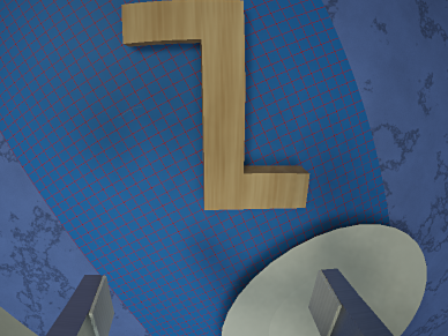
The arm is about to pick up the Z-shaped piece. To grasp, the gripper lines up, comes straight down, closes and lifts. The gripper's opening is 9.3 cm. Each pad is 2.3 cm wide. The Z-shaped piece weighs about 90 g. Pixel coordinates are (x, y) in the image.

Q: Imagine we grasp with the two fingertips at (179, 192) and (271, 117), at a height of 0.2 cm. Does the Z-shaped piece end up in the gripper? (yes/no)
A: yes
